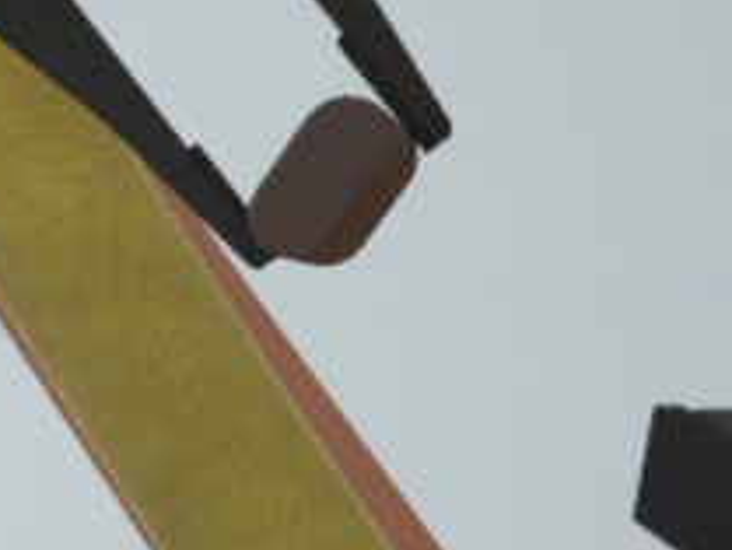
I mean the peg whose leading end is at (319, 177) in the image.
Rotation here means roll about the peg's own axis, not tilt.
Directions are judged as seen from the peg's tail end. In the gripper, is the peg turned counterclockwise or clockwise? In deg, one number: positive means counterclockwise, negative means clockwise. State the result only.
-20
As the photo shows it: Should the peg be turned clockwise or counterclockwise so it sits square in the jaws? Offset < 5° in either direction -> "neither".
clockwise
